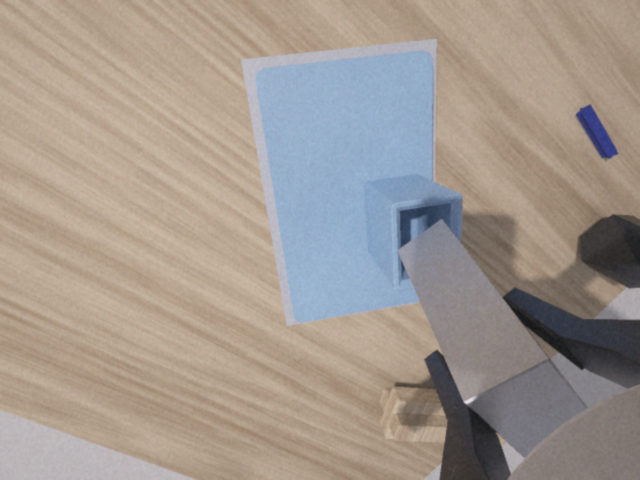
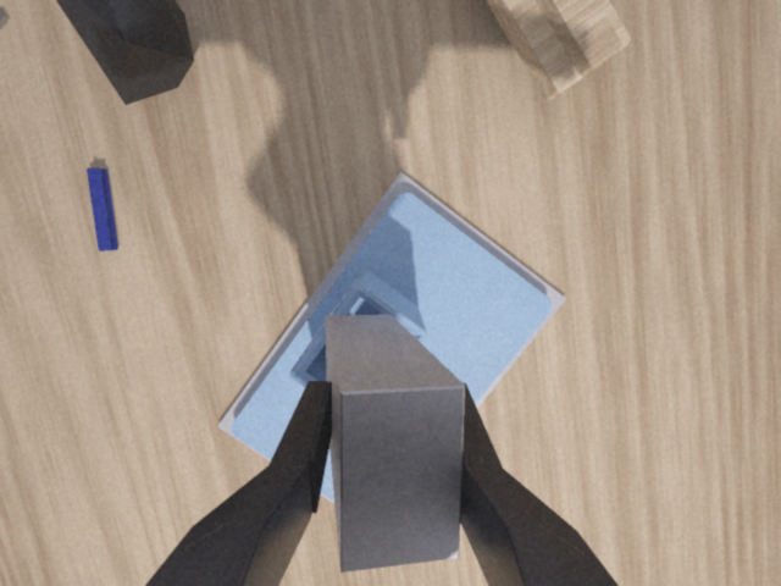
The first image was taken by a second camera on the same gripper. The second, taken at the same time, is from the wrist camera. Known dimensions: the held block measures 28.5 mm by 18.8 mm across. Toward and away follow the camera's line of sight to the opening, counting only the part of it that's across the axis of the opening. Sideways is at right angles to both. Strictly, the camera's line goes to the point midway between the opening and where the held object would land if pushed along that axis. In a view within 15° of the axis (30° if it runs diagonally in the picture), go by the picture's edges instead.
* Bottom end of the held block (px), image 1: (440, 259)
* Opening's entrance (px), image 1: (427, 244)
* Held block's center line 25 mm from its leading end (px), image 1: (466, 302)
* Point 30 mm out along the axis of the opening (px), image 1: (467, 279)
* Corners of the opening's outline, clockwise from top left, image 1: (401, 212), (453, 204), (451, 274), (403, 282)
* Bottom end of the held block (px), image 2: (358, 363)
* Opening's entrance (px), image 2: (358, 355)
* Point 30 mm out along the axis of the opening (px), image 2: (349, 391)
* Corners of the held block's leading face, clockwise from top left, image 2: (325, 315), (391, 314), (389, 408), (326, 411)
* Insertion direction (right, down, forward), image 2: [0.00, -0.16, 0.99]
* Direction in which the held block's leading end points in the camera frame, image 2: [-0.18, -0.12, 0.98]
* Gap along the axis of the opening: 11.2 mm
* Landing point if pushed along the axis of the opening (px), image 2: (361, 351)
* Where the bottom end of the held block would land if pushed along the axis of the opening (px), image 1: (427, 248)

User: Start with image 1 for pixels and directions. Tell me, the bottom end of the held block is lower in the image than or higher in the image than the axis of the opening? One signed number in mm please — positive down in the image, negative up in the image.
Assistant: 1.1

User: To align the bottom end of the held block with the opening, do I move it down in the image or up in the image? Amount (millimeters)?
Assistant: 1.1 mm up

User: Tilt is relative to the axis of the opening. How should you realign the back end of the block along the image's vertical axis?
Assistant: Tilt it up

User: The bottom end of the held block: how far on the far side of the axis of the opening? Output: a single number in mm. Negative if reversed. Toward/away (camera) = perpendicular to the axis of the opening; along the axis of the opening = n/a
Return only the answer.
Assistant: 1.0

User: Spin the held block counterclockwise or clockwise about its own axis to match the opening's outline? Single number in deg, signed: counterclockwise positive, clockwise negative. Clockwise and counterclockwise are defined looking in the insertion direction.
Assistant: -36
